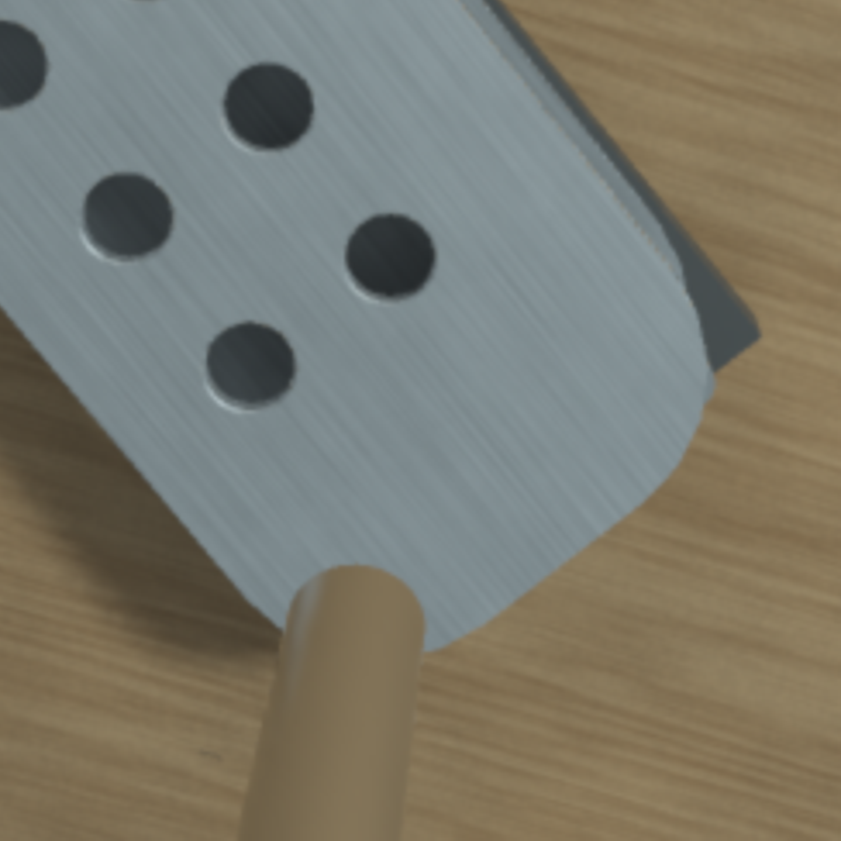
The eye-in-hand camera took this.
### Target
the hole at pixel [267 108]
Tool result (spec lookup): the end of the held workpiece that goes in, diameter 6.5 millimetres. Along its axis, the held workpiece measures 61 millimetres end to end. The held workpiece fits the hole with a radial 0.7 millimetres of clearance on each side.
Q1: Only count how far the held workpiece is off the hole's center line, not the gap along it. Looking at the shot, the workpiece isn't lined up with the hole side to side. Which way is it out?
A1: Right
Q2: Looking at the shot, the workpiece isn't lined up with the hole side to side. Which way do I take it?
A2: Left
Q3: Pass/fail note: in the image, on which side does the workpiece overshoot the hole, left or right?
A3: Right
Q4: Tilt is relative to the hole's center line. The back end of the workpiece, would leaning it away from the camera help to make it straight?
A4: No
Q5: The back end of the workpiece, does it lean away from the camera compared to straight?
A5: Yes
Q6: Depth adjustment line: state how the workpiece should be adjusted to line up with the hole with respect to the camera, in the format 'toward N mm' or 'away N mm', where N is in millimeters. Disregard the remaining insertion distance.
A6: toward 1.9 mm
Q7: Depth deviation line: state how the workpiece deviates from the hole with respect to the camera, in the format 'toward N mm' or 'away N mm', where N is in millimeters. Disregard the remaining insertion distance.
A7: away 1.9 mm
